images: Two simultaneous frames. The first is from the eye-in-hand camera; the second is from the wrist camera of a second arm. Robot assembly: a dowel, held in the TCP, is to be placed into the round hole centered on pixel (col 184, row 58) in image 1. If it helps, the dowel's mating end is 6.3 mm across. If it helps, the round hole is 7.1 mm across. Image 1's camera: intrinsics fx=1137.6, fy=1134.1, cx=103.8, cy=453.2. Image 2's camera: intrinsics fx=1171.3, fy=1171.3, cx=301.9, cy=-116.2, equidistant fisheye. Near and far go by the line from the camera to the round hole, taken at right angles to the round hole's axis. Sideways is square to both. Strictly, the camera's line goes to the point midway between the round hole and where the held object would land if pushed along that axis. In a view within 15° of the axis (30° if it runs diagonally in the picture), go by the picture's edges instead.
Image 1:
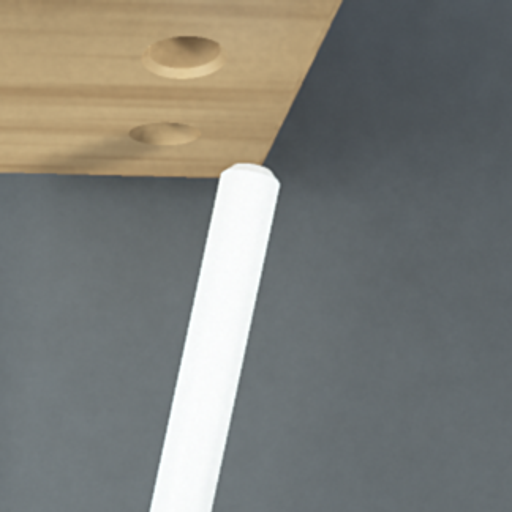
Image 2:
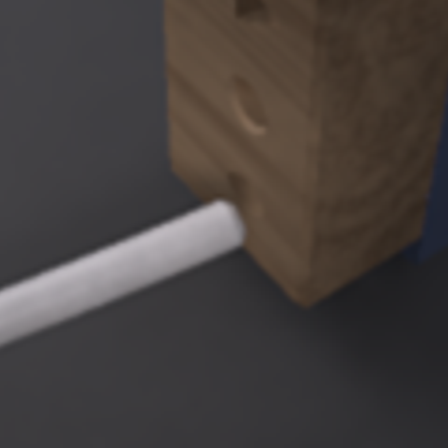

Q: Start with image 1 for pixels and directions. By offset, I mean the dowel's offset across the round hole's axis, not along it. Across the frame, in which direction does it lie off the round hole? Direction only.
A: right
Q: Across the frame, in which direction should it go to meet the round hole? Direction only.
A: left
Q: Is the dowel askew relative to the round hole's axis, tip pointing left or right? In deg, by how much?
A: right, 13°
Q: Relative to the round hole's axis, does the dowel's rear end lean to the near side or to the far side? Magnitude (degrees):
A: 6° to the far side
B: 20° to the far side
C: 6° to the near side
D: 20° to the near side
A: A
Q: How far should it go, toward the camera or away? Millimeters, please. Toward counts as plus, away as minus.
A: +11.1 mm
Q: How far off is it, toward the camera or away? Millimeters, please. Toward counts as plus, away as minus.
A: -11.1 mm
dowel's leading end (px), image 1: (252, 170)
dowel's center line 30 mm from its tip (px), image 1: (195, 442)
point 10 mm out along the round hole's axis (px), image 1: (185, 153)
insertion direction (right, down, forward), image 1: [0.00, -0.99, 0.15]
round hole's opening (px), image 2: (246, 105)
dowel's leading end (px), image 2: (238, 219)
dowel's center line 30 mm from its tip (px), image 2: (21, 310)
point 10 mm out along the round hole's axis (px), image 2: (182, 137)
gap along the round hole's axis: 7.4 mm
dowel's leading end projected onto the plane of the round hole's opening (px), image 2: (284, 194)
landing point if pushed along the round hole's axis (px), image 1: (251, 104)
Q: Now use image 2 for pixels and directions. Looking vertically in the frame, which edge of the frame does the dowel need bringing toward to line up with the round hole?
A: The top edge
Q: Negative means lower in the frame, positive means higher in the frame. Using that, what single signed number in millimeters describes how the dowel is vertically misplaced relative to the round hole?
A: -12.6 mm
